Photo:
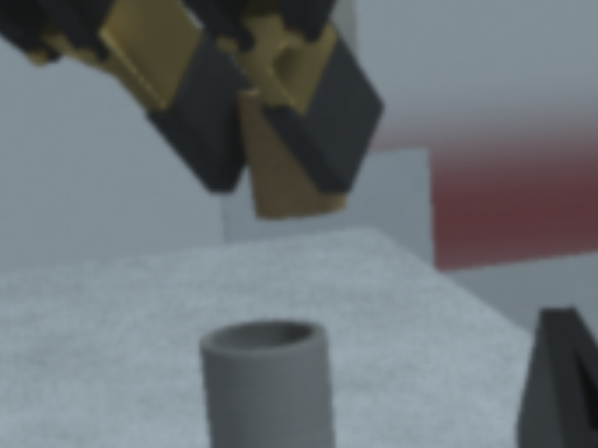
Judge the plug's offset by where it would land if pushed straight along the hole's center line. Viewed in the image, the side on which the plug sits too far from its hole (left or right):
Right
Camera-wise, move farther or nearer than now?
Nearer
